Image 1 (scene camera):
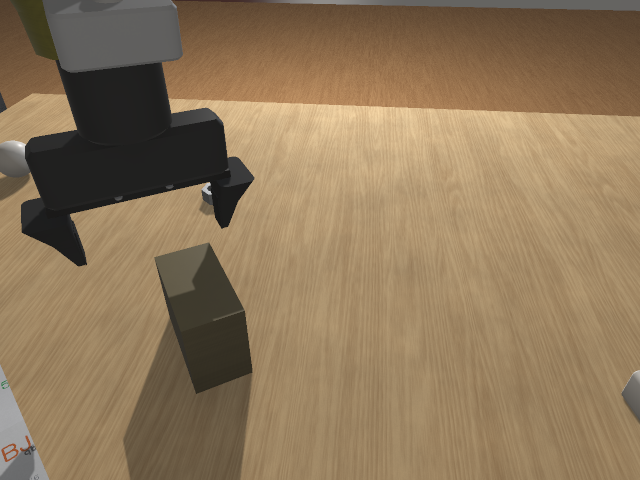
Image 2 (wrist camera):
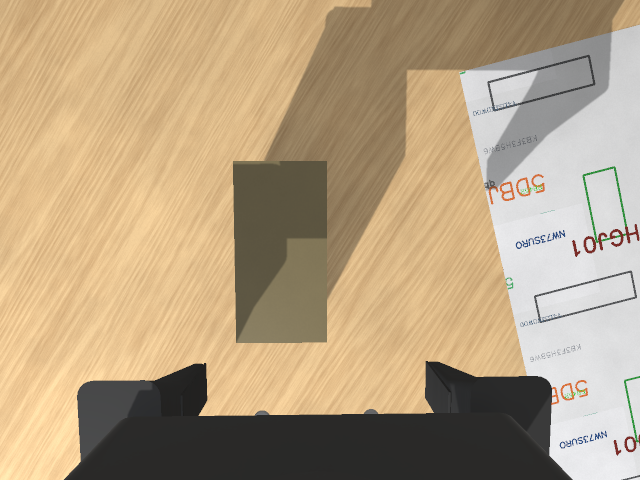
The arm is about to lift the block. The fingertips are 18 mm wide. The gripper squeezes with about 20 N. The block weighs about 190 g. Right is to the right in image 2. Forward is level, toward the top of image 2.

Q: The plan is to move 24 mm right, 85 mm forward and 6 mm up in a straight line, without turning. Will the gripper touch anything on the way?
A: No
